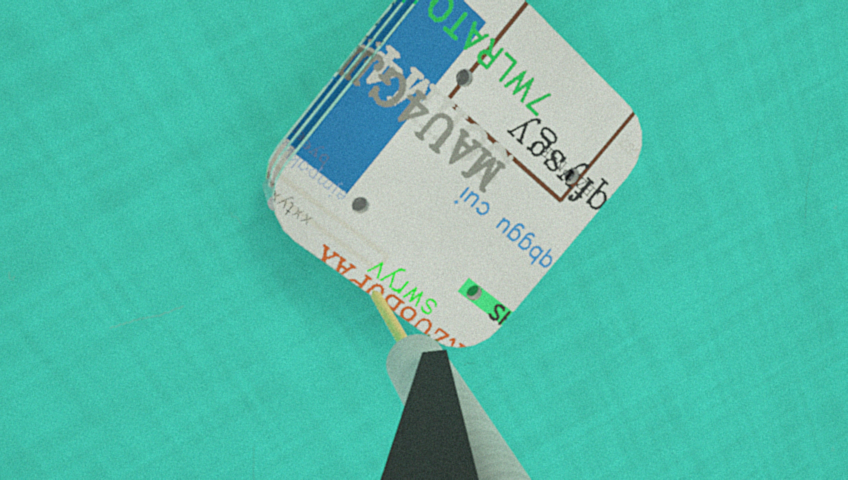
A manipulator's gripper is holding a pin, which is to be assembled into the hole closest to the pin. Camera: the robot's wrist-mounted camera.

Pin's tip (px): [373, 290]
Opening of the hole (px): [360, 205]
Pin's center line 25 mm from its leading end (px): [398, 333]
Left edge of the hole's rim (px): [351, 206]
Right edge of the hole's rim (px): [369, 205]
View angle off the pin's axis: 25 deg
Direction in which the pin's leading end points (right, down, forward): [-0.27, -0.30, 0.92]
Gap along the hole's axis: 54 mm
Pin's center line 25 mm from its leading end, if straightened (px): [398, 334]
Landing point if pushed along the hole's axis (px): [336, 225]

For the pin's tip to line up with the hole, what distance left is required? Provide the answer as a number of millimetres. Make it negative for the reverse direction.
-7

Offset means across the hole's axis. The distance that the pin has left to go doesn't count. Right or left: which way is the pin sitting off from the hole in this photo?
left

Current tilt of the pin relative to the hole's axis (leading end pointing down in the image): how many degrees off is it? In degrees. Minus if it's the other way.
0

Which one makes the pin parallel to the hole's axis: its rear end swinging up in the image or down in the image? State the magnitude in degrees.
0 deg

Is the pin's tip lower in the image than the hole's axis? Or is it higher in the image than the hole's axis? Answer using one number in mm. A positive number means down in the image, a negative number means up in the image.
5

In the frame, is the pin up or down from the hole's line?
It's down from the line in the frame.
